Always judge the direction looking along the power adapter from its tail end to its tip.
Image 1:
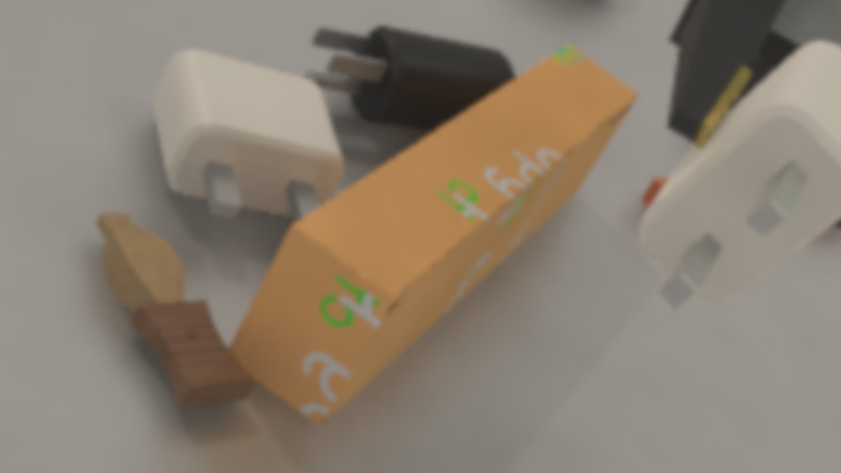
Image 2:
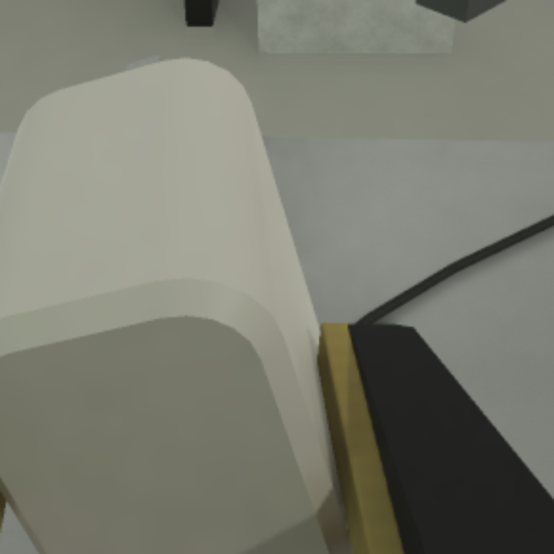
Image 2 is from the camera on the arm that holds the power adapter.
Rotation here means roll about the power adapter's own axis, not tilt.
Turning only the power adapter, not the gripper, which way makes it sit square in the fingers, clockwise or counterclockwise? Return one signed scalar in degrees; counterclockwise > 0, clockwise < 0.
-17
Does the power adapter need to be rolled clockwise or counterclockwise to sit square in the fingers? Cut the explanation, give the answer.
clockwise
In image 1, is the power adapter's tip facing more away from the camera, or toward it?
toward
